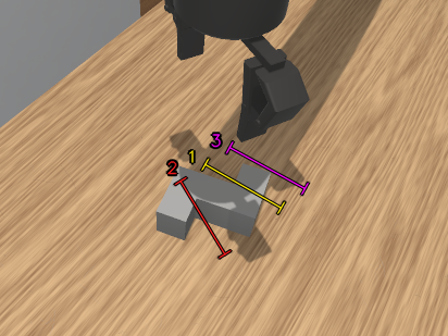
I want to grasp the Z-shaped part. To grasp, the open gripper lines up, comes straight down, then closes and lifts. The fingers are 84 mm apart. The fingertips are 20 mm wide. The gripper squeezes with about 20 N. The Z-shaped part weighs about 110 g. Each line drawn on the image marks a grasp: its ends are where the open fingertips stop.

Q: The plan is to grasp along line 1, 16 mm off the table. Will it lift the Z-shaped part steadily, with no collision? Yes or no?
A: Yes
